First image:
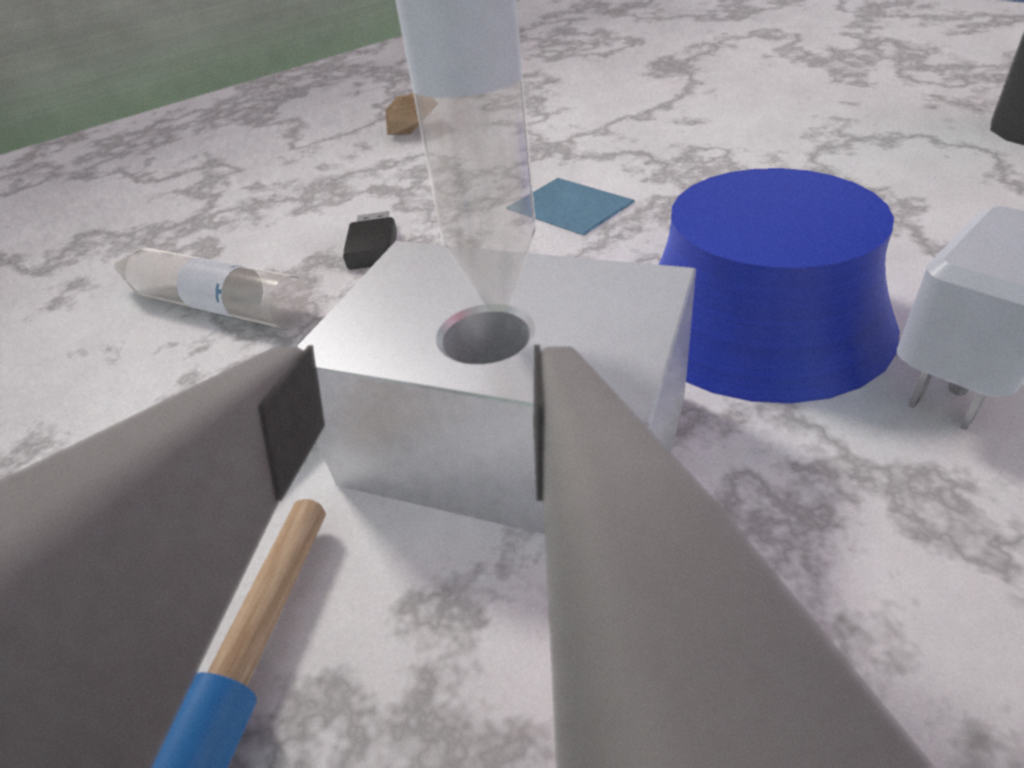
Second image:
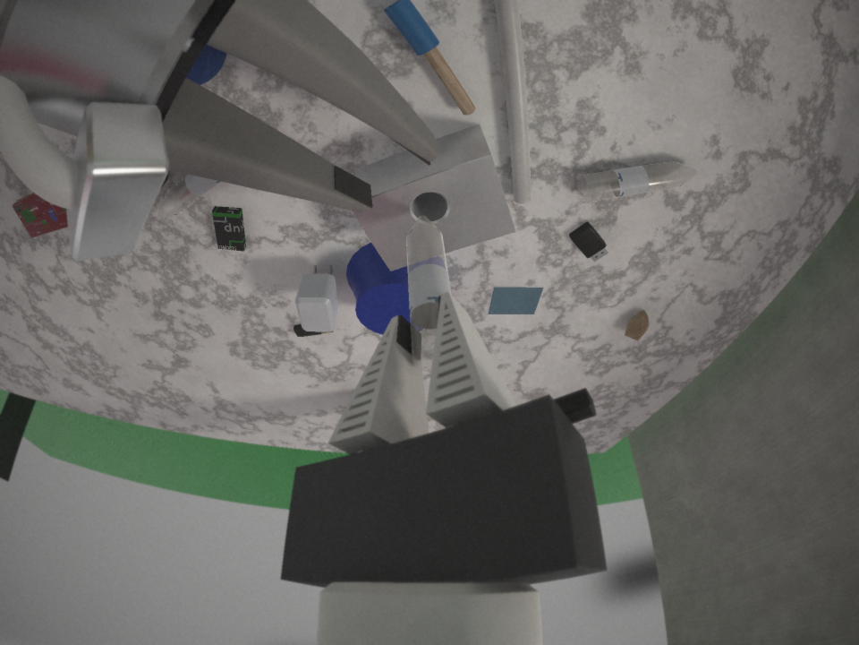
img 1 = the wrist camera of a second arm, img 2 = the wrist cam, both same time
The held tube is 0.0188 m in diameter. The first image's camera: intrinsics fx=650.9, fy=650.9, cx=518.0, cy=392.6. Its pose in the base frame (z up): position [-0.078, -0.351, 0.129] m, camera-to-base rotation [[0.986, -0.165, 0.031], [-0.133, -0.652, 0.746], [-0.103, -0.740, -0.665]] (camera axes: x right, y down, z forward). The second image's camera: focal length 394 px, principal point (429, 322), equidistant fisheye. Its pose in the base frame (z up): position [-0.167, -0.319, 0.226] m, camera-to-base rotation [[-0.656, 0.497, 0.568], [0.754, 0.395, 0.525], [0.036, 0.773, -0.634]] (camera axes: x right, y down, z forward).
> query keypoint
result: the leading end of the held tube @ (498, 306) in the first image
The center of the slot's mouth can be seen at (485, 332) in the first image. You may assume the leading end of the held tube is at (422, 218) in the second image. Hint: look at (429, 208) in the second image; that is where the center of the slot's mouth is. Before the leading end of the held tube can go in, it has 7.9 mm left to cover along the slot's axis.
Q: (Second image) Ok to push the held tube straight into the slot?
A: Not yet. Tilt the held tube's tail end 2 deg left and 3 deg toward the camera, pivoting on its tip. Shift the held tube 4 mm right and 1 mm toward the camera. Then guide it straight in.
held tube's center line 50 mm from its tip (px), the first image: (462, 46)
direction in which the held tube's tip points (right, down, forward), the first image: [0.10, 0.78, 0.62]
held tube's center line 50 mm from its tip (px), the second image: (429, 287)
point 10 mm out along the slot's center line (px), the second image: (430, 218)
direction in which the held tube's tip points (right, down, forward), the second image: [-0.07, -0.80, 0.60]
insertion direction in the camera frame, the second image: [-0.04, -0.77, 0.63]
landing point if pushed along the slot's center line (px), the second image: (422, 210)
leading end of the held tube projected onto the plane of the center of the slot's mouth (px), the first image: (503, 335)

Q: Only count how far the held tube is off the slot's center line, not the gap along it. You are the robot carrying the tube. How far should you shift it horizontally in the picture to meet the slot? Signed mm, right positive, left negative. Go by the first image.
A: -4 mm

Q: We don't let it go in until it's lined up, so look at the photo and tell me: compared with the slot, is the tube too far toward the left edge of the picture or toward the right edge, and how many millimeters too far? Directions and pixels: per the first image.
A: Toward the right edge, 4 mm
